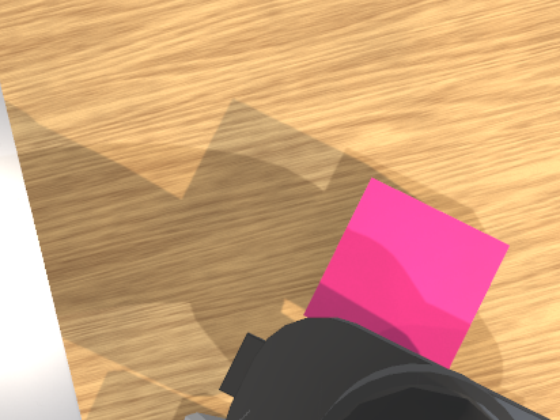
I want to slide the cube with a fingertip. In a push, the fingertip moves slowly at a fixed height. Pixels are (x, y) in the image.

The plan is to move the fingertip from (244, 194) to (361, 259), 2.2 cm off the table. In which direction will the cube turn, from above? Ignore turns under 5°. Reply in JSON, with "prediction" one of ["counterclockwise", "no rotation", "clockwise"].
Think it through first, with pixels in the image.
In the image, it goes mostly right.
The center of mass is at (406, 282).
The push's line passes through the center of mass.
Pushing right, through the center of mass, slides it with almost no turn.
Answer: {"prediction": "no rotation"}
